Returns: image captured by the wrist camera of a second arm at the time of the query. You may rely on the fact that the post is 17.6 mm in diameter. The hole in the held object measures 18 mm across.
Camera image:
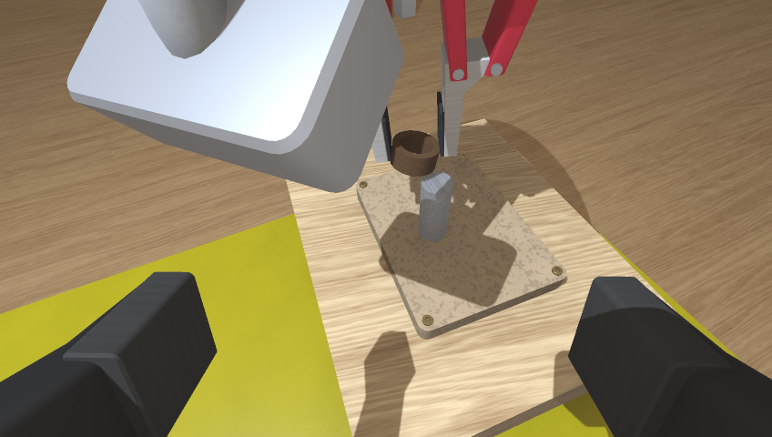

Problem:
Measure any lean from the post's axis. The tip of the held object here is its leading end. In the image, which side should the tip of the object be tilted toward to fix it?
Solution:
Right
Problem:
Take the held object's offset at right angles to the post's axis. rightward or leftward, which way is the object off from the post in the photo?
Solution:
leftward
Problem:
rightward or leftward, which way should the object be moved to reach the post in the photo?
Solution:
rightward
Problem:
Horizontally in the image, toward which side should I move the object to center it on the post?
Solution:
The right.
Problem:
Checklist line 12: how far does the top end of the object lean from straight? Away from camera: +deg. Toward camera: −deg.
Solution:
5°
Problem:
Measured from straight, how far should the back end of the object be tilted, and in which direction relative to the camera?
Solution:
5°, toward the camera
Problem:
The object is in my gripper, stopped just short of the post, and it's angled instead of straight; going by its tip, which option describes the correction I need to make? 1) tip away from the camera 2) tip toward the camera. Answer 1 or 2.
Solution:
1
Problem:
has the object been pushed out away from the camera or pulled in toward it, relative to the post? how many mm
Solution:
pushed out away from the camera, 10 mm
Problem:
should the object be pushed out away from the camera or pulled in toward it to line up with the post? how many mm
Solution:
pulled in toward the camera, 10 mm
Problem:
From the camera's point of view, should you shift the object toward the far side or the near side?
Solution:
The near side
